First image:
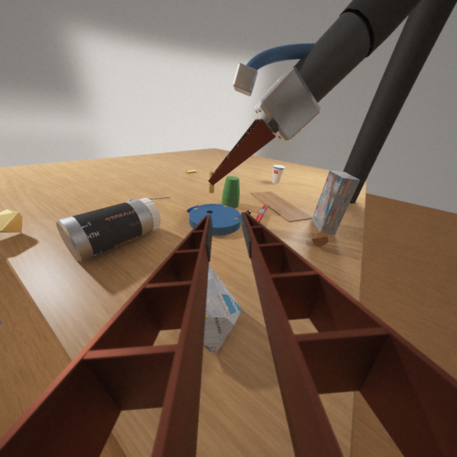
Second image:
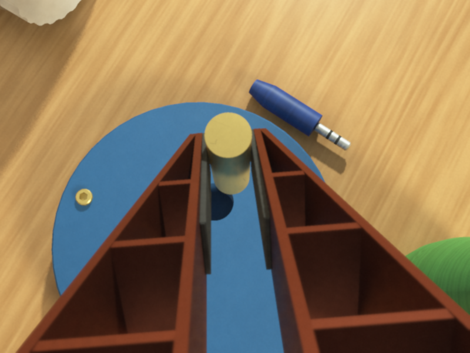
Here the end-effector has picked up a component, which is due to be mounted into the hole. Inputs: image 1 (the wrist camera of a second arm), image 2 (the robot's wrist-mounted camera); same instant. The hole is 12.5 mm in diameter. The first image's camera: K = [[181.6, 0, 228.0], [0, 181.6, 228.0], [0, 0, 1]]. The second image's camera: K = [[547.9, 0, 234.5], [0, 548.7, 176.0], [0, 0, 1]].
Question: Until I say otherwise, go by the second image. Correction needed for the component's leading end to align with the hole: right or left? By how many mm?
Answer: left, 6.1 mm

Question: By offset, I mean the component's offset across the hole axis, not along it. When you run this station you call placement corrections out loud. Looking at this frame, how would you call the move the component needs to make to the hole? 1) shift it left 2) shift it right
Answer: 1
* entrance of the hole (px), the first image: (209, 211)
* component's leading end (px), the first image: (211, 192)
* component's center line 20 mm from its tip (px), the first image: (211, 181)
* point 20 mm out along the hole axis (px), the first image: (210, 201)
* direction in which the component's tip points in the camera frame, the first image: [-0.09, 0.86, 0.51]
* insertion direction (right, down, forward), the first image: [-0.09, 0.86, 0.51]
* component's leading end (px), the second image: (231, 176)
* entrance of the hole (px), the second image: (214, 201)
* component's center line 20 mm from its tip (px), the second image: (229, 155)
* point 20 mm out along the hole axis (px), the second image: (211, 188)
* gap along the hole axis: 34.7 mm
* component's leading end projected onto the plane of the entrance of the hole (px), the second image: (233, 202)
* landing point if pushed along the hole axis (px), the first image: (210, 210)

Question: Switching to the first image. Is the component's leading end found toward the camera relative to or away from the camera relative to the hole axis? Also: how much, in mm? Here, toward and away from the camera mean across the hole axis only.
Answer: away, 6.0 mm

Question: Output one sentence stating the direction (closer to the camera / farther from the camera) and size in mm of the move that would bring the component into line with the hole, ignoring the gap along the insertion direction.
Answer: Move it 6.0 mm closer to the camera.
